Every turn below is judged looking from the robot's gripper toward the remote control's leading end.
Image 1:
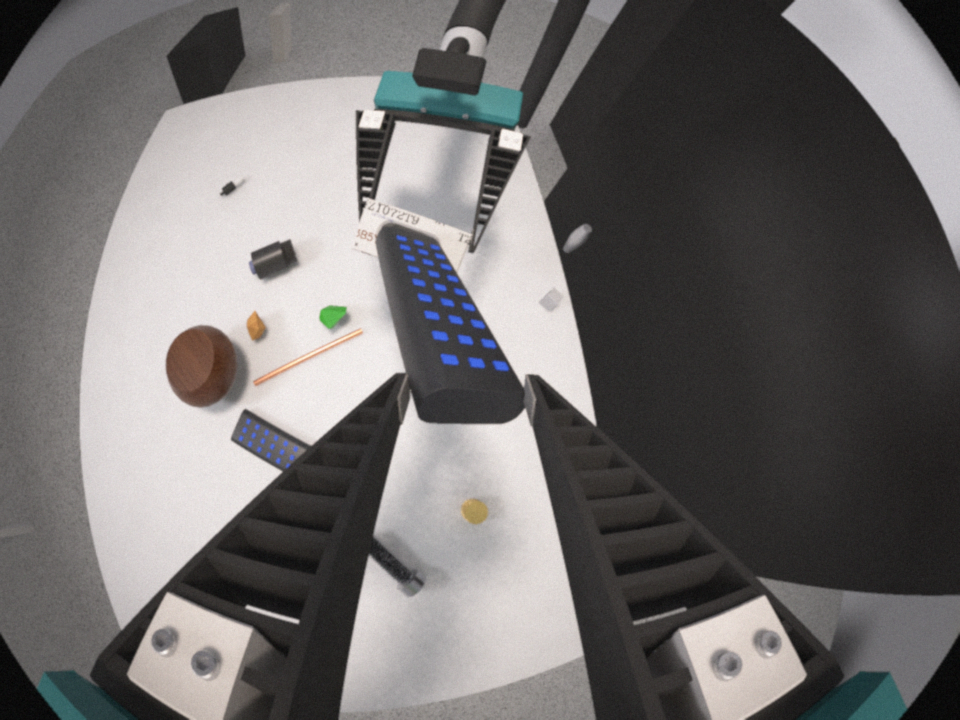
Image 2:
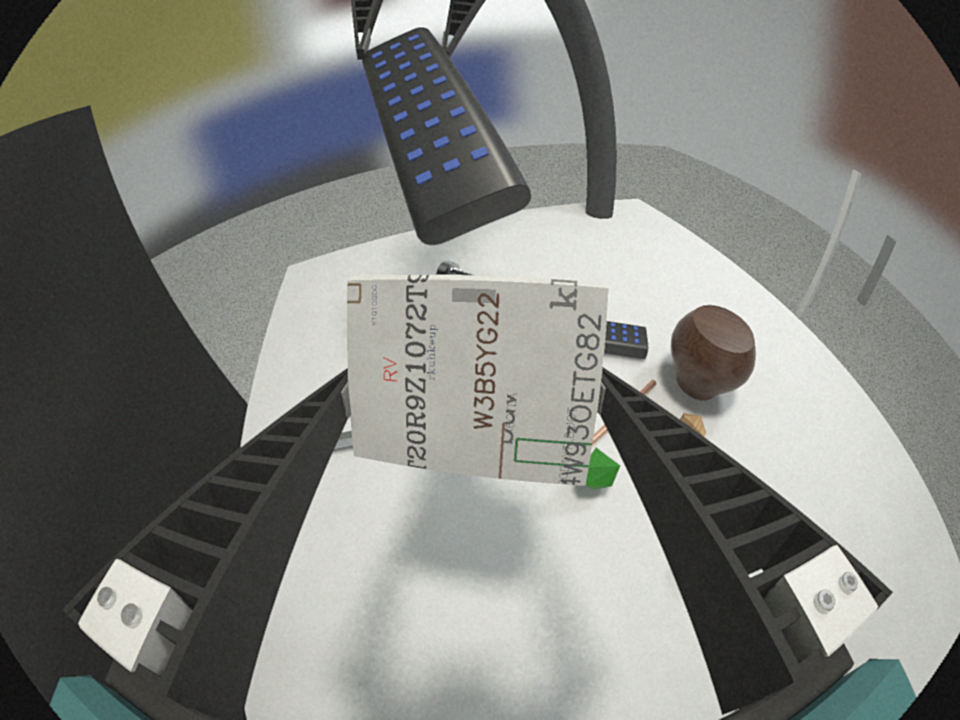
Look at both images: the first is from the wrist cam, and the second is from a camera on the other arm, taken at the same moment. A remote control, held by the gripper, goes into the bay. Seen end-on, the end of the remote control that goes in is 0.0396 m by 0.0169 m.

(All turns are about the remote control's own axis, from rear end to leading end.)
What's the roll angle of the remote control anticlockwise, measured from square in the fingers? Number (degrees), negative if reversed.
-25
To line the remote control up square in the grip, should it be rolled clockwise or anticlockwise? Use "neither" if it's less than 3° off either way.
Anticlockwise
